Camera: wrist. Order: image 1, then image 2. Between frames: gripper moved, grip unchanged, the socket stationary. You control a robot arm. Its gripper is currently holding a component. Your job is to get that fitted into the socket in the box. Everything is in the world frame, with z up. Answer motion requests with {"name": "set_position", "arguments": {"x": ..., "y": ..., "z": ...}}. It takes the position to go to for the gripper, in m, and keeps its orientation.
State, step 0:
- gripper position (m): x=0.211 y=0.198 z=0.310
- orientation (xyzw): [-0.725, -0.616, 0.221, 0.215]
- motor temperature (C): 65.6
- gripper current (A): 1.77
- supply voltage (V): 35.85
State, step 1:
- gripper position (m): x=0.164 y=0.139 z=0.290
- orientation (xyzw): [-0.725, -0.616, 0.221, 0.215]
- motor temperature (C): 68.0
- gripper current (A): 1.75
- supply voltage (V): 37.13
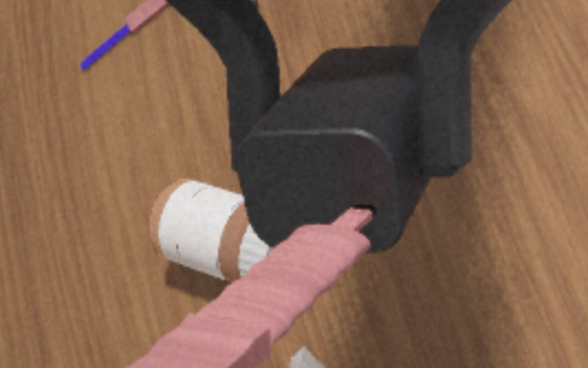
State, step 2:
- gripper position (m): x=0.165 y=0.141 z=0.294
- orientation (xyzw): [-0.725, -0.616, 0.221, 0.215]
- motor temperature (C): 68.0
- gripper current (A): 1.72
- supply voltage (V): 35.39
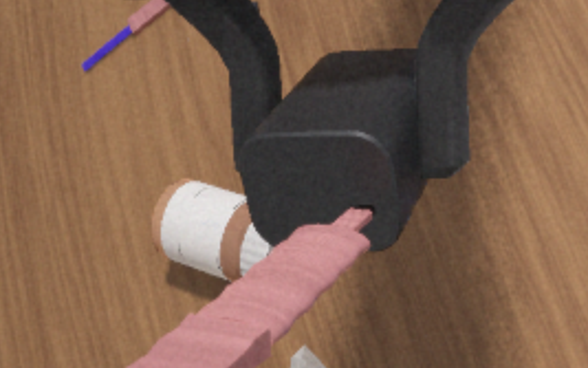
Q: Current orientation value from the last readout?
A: [-0.725, -0.616, 0.221, 0.215]
